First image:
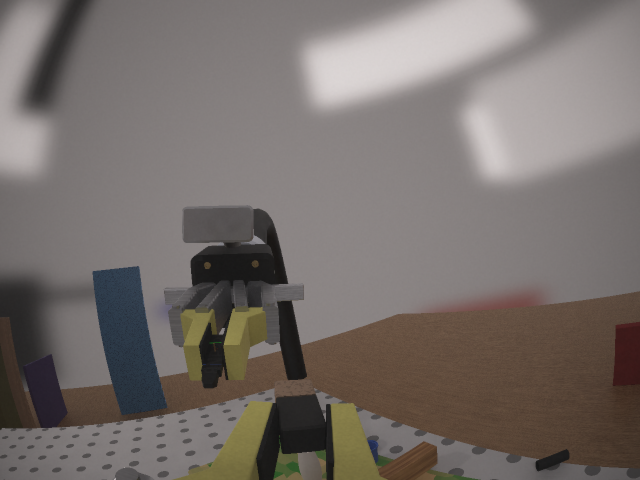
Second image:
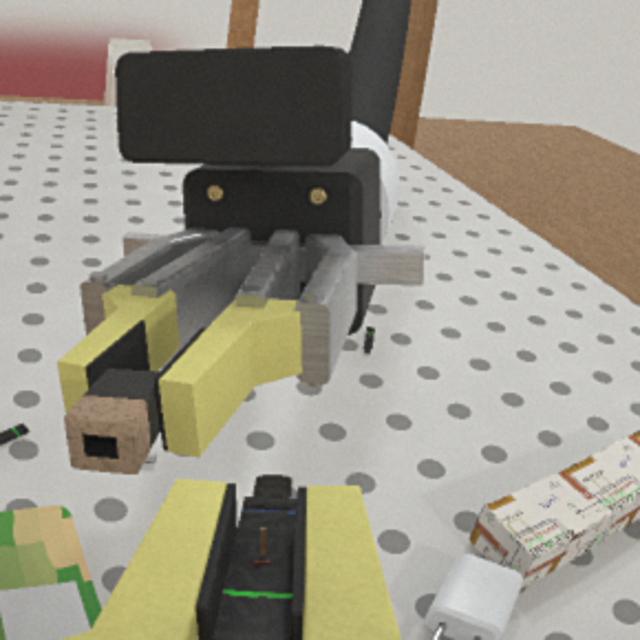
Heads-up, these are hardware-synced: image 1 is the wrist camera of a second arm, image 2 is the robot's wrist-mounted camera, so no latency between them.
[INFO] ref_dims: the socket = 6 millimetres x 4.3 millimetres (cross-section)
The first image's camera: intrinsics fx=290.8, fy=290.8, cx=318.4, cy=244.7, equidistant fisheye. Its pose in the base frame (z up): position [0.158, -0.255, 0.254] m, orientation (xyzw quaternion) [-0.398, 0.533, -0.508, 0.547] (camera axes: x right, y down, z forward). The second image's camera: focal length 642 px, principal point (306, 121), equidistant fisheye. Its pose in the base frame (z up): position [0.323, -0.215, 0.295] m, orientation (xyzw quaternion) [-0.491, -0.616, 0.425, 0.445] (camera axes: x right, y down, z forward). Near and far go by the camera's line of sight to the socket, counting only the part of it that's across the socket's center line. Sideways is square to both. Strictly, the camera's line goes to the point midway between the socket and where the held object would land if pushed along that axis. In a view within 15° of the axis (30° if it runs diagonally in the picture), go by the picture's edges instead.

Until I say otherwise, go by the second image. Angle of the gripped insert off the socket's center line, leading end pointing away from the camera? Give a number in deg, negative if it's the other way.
2
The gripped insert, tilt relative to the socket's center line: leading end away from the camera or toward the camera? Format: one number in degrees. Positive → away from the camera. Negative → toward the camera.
2
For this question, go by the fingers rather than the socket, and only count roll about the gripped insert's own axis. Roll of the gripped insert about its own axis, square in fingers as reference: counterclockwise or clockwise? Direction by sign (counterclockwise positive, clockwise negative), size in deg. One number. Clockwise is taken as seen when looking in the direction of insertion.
0
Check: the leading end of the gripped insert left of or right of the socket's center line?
Right
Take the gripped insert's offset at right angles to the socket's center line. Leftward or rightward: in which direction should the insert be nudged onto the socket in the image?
Leftward
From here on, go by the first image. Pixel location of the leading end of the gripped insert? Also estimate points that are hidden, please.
(208, 386)
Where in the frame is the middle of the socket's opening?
(292, 392)
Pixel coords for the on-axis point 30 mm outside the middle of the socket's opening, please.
(284, 351)
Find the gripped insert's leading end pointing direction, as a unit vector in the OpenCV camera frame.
[0.20, 0.15, -0.97]
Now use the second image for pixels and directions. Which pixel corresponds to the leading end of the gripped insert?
(275, 480)
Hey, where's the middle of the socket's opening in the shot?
(100, 446)
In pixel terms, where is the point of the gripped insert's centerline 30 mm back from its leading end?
(258, 602)
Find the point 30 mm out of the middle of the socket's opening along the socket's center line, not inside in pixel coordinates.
(30, 547)
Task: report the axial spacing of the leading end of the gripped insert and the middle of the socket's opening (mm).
6.1 mm
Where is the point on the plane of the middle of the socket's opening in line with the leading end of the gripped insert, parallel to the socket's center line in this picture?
(277, 461)
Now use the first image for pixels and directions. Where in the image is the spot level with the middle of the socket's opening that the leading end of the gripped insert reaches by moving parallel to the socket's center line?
(205, 396)
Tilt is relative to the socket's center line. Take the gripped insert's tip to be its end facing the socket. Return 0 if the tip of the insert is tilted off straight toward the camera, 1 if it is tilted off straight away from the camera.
1
